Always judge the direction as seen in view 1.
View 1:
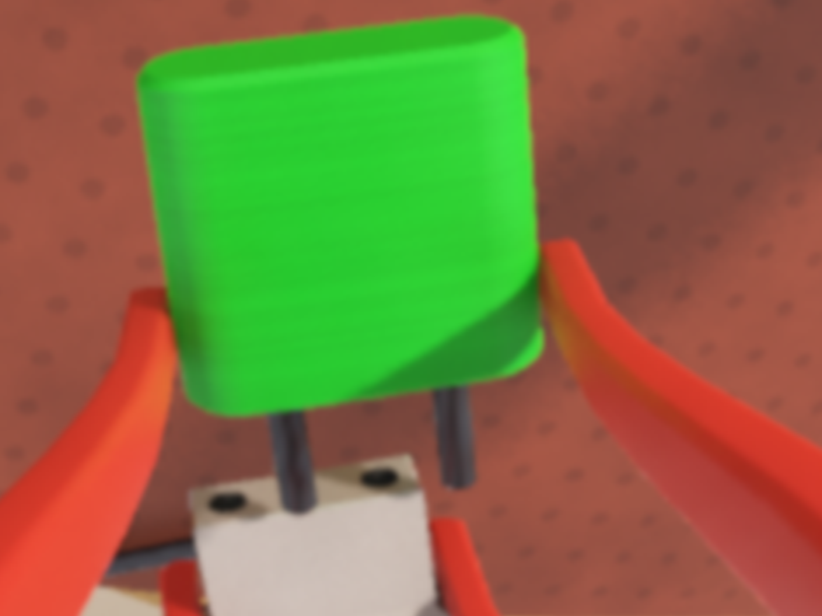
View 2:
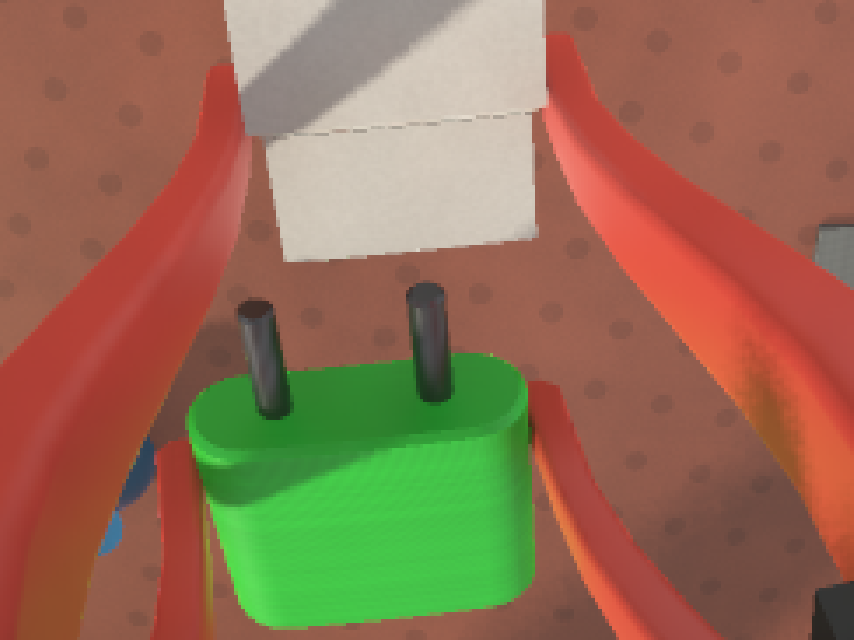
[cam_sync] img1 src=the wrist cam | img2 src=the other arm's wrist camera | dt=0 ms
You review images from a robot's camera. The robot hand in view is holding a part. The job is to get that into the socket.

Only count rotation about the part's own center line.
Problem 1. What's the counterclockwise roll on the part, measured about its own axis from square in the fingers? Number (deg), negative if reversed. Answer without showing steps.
5
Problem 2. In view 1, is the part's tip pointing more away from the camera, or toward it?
Away
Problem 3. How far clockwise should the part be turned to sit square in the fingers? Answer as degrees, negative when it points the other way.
5
